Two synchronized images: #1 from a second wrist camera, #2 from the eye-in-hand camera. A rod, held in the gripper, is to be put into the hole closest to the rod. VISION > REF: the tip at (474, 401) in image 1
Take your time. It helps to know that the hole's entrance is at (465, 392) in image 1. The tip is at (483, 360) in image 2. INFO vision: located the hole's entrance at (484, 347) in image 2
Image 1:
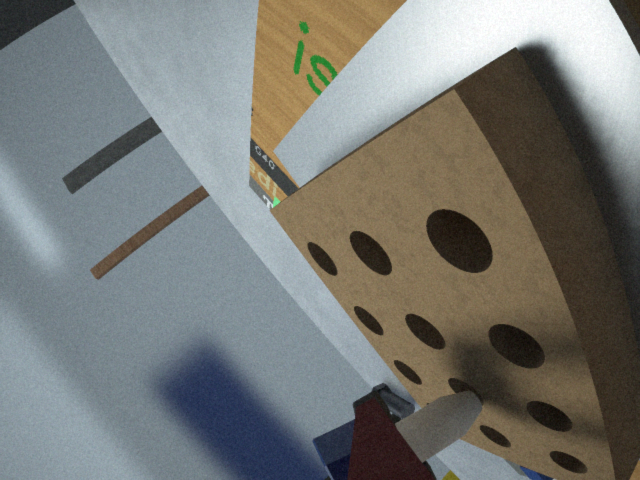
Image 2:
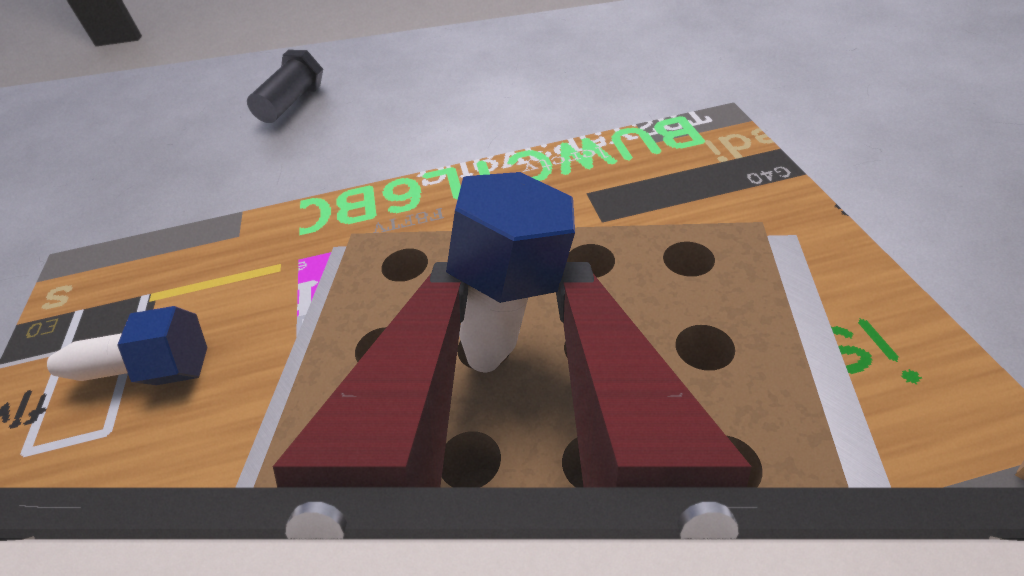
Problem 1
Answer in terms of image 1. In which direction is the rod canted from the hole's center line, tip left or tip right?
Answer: Right
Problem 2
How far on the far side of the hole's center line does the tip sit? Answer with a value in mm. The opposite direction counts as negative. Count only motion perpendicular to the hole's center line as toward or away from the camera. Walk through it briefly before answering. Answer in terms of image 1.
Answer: Image 1: tip at (474, 401), hole at (465, 392)
Image 2: tip at (483, 360), hole at (484, 347)
Let g be the gap along the axis, d the offset away from image 1's camera, and s the offset to the right in image 1
s ≈ 3.7 mm
In image 1 it looks 0.6 mm out along the axis: 0.94 g + 0.33 d - 0.01 s = 0.6
In image 2 it looks -1.0 mm across the axis (right is positive): -0.51 d - 0.86 s = -1.0
Solving: g = 2.2 mm, d = -4.3 mm
=> -4.3
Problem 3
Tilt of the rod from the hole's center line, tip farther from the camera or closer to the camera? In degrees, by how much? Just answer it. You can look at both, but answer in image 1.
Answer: 5° farther
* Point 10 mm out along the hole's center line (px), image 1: (444, 418)
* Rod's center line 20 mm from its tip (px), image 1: (414, 439)
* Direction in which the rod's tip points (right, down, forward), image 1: [0.90, -0.36, 0.25]
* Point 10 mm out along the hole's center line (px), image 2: (478, 321)
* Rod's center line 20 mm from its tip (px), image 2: (497, 296)
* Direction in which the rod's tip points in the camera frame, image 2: [-0.18, 0.77, 0.61]
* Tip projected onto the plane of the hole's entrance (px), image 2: (484, 366)
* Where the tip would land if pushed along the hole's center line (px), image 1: (478, 395)
